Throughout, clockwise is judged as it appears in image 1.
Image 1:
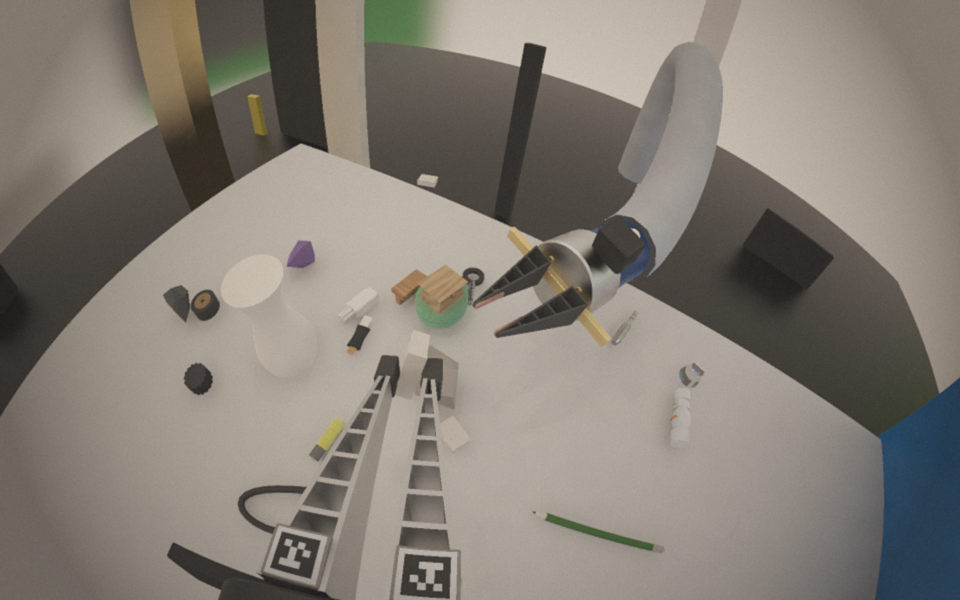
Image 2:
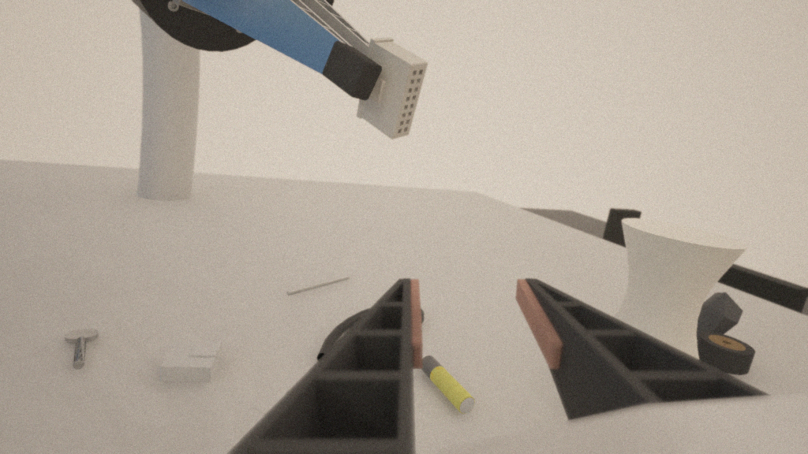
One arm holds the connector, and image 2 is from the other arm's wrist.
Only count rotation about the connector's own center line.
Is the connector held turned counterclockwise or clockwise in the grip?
Clockwise
